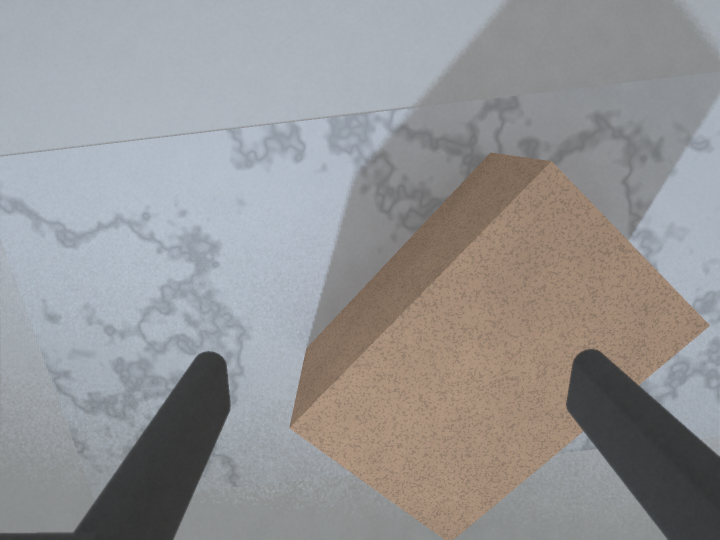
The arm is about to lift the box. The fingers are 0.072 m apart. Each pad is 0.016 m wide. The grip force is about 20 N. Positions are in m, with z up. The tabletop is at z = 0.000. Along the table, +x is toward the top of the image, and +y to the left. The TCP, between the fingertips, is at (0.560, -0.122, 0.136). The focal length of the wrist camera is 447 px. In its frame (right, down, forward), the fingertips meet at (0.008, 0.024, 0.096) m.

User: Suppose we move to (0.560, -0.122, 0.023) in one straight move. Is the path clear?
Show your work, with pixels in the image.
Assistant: Path of the gripper's tip: (399, 380) to (374, 249)
Height above the table: 0.136 m to 0.023 m
After 0.069 m, a finger hits the box at (486, 296).
Answer: No.

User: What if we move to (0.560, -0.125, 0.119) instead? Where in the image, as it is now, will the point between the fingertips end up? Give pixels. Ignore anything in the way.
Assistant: (406, 343)
